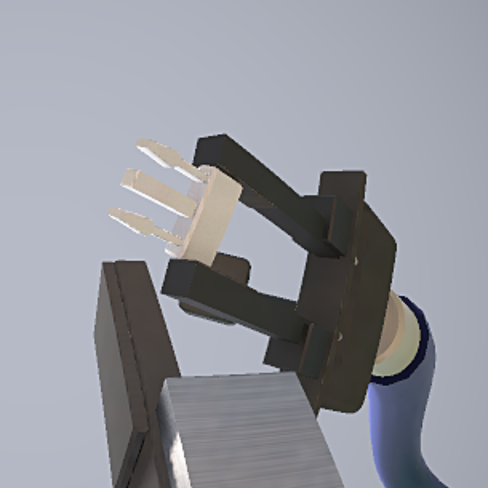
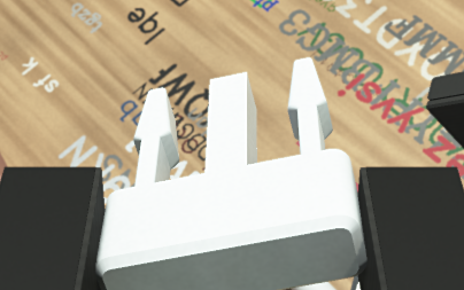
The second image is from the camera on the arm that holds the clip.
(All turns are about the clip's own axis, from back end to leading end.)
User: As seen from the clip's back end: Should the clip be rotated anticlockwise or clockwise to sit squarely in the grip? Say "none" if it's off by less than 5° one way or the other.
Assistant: clockwise
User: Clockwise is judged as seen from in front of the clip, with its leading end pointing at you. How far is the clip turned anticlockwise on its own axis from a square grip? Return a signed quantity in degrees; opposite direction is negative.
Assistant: -14
